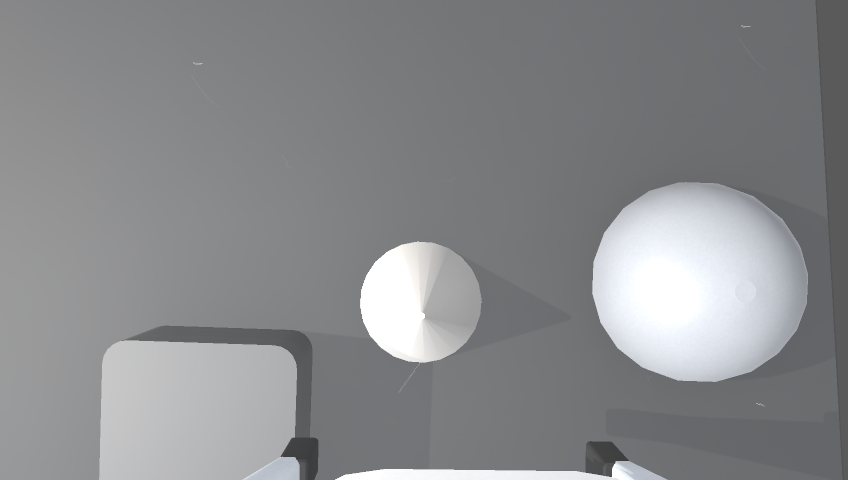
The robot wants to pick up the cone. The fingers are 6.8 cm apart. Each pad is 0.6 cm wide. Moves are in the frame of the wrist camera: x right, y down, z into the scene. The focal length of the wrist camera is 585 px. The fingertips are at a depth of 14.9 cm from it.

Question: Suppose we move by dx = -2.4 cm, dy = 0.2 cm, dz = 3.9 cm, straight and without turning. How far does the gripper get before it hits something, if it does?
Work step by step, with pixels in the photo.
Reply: Path of the gripper's tip: (452, 456) to (370, 416)
Height above the table: 6.2 cm to 2.2 cm
After 4.0 cm, a finger hits the bar of soap at (250, 406).
Answer: About 4.0 cm

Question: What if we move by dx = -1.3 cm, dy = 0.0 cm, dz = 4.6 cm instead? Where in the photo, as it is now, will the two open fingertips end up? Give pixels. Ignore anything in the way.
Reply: (304, 404) and (507, 406)
